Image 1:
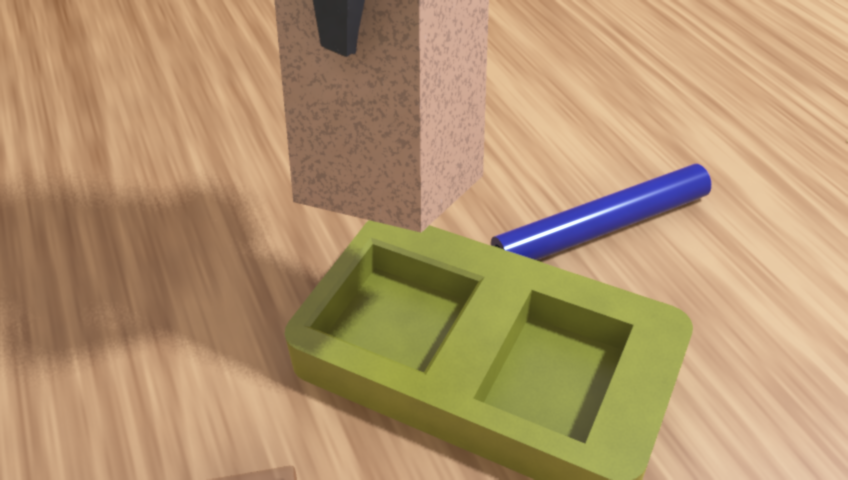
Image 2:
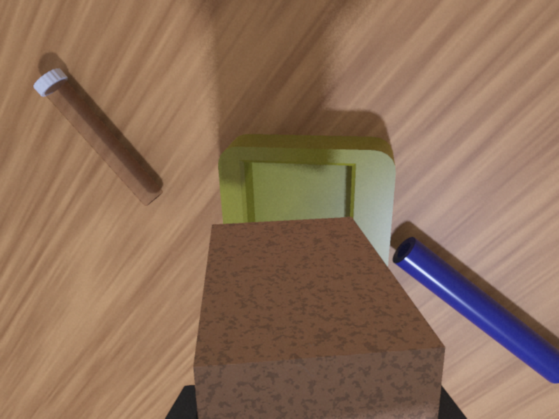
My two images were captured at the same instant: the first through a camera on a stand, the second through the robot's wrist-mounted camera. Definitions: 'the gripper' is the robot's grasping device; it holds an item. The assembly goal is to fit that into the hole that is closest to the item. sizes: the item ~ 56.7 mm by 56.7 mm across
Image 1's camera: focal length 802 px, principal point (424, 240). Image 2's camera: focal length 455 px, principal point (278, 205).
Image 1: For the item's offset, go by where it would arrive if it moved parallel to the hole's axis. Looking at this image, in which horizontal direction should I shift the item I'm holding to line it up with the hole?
To the left.

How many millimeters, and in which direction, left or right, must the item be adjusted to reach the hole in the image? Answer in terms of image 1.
1.9 mm, left

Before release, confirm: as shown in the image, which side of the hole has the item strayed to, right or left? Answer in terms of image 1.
Right

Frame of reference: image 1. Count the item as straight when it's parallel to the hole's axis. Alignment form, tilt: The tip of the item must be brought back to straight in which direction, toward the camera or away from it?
The tip must be brought back 17° away from the camera.

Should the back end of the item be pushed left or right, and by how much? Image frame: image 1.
Left, 3°

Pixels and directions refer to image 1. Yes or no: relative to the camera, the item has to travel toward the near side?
Yes

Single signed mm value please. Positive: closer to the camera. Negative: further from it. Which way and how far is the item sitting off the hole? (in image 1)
-3.4

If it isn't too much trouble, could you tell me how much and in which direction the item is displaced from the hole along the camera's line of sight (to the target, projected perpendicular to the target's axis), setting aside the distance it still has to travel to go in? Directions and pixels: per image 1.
3.4 mm away from the camera
